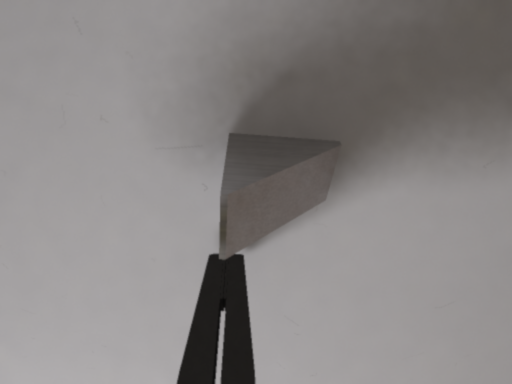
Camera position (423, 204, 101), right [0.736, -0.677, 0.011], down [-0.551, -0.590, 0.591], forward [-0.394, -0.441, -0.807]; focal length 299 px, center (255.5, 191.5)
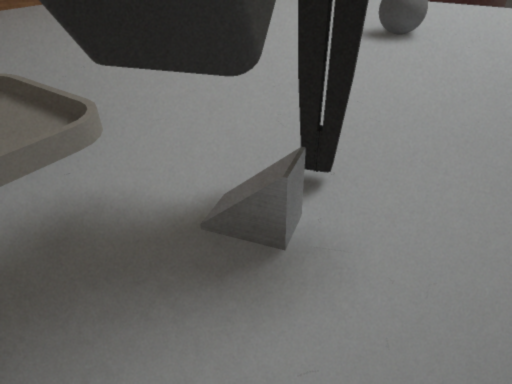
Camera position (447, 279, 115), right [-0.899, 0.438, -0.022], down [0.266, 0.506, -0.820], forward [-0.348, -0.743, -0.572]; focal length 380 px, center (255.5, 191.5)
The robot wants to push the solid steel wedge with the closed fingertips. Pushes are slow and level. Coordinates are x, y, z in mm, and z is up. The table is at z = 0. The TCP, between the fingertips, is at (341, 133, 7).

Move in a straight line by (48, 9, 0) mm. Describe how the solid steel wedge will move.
It slides, and turns counterclockwise by about 25° (seen from above).

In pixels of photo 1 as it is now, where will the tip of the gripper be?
(295, 191)

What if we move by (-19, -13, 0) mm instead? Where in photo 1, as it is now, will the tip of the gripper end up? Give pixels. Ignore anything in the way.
(219, 289)

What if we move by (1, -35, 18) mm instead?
(279, 324)

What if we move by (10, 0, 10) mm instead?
(241, 267)
